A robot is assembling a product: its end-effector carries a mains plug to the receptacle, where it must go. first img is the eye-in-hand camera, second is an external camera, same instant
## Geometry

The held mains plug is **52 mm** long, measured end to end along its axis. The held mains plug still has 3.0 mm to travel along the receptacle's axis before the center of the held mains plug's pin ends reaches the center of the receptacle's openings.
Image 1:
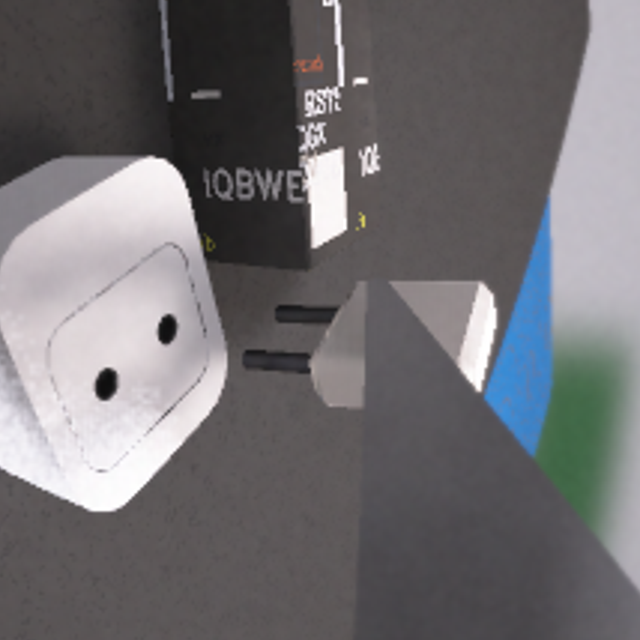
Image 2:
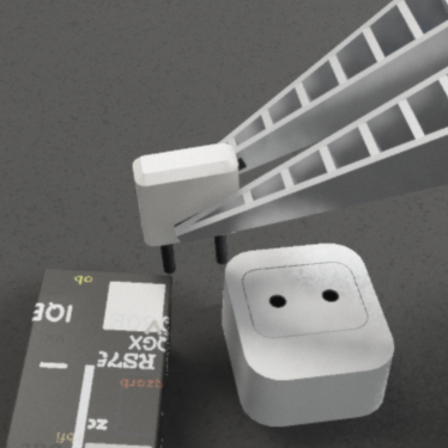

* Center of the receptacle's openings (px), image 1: (138, 355)
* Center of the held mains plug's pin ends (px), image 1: (262, 335)
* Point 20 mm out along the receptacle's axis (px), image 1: (224, 374)
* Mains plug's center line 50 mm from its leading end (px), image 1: (477, 344)
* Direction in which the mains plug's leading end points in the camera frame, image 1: [-0.90, 0.03, 0.43]
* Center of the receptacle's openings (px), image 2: (304, 298)
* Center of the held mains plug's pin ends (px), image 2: (196, 265)
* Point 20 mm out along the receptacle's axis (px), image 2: (309, 258)
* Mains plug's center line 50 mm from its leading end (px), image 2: (184, 162)
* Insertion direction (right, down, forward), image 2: [-0.05, 0.79, 0.62]
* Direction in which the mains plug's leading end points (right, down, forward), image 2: [0.06, 0.76, 0.65]
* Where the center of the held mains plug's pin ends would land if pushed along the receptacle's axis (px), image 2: (195, 271)
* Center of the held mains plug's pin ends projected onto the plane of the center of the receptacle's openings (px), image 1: (251, 333)

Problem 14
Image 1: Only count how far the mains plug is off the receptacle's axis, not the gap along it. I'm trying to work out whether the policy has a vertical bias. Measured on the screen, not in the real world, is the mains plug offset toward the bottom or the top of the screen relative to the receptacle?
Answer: Top

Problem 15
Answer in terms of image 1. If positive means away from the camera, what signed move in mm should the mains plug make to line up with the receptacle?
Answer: -39 mm

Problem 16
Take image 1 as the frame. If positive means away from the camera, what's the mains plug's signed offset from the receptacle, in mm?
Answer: +39 mm

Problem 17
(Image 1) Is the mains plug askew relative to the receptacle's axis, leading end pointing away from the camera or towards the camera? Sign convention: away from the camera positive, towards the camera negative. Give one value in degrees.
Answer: -4

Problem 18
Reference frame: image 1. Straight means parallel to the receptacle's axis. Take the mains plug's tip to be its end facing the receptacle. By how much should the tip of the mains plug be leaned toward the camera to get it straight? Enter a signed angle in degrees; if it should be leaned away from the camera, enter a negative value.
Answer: -4°

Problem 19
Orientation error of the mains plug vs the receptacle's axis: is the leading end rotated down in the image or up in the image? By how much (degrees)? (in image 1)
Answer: Down, 5°

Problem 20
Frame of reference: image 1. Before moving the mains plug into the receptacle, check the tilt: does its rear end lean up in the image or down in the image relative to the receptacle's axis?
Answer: Up

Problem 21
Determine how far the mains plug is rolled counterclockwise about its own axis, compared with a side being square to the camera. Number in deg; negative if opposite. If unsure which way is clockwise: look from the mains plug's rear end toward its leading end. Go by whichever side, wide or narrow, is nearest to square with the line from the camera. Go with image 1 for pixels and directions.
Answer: +36
